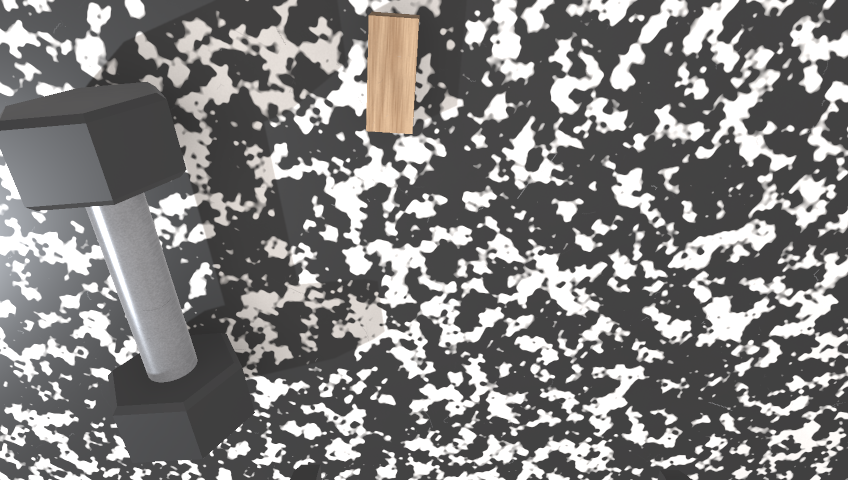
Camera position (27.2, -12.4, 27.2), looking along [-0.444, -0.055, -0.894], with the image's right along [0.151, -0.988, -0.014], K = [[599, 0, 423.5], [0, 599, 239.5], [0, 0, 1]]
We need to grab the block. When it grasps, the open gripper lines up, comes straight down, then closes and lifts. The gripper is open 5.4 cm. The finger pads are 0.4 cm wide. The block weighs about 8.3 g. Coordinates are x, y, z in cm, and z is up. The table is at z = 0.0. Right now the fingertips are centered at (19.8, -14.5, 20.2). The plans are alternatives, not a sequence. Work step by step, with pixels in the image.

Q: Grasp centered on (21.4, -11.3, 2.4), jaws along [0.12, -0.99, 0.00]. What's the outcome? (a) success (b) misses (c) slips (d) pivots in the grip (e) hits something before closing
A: Open fingertips: (319, 91) and (449, 96)
Their height above the table: 2.4 cm
Way in: clear.
Between the pads: nothing. They close 1.0 cm short of it.
Answer: b

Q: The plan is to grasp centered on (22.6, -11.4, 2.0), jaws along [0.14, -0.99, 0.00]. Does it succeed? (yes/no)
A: Open fingertips: (324, 61) and (456, 62)
Their height above the table: 2.0 cm
Way in: clear.
Between the pads: nothing. They close 0.6 cm short of it.
Answer: no

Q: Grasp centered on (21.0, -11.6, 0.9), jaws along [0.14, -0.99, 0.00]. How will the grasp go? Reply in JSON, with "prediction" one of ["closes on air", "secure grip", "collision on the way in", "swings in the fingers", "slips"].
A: Open fingertips: (330, 94) and (453, 95)
Their height above the table: 0.9 cm
Way in: clear.
The fingers overlap it by 0.6 cm from their tips.
Width at the pads: 2.0 cm
Once gripped, the pads press on it head-on.
Weight: about 8.3 g
Center of mass: (392, 74), 0.9 cm horizontally from the middle of where it's gripped
The pads can hold that.
Answer: {"prediction": "secure grip"}

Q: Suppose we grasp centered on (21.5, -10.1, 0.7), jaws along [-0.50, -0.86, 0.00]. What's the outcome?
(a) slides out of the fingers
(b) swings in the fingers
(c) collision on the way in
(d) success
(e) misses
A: Open fingertips: (309, 35) and (409, 115)
Their height above the table: 0.7 cm
Way in: a finger hits the block at (411, 116).
Answer: c
